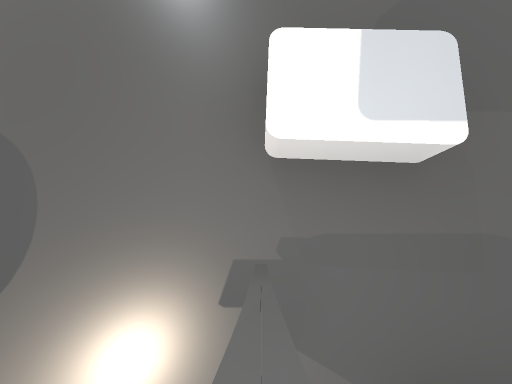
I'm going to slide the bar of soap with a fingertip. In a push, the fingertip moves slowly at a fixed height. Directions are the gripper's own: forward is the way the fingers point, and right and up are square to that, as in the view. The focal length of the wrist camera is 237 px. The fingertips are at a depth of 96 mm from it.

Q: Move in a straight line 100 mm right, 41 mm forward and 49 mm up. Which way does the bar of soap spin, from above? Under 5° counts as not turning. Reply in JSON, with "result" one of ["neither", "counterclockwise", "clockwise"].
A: {"result": "counterclockwise"}

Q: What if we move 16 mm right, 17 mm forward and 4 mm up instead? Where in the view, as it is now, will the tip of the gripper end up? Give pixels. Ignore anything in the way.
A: [295, 233]

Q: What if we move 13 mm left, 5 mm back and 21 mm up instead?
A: [222, 234]

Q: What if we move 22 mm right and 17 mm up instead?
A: [319, 233]

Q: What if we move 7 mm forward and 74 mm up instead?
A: [259, 57]
